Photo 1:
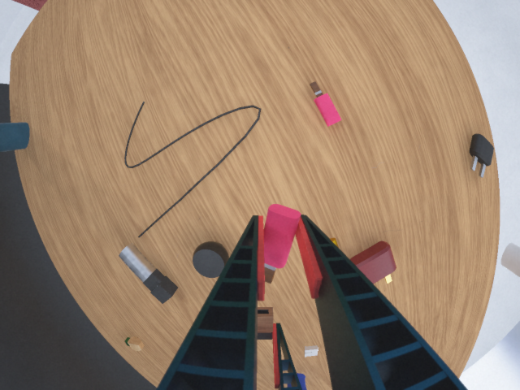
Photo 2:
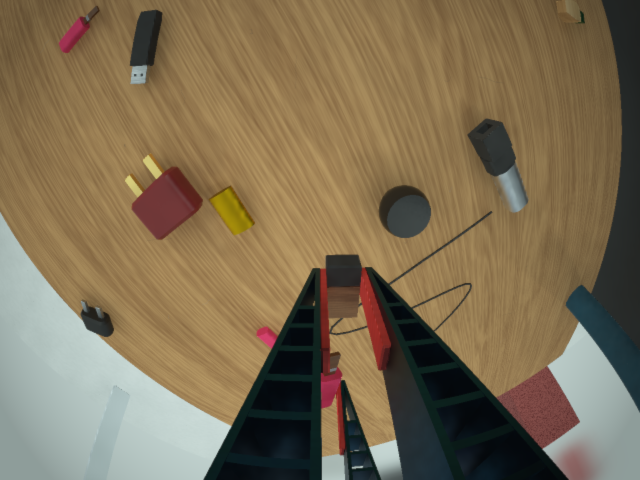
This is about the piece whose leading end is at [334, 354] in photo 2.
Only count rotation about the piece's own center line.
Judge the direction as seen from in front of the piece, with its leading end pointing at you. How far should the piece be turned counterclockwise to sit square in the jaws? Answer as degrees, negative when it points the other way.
-24.0
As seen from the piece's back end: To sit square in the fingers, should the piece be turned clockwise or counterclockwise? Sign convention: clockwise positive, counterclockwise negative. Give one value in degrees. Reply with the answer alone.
-24.0
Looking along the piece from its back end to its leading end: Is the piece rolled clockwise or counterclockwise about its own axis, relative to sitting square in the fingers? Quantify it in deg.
Clockwise, 24.0 degrees
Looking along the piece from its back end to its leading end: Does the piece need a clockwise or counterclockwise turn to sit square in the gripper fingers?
Counterclockwise
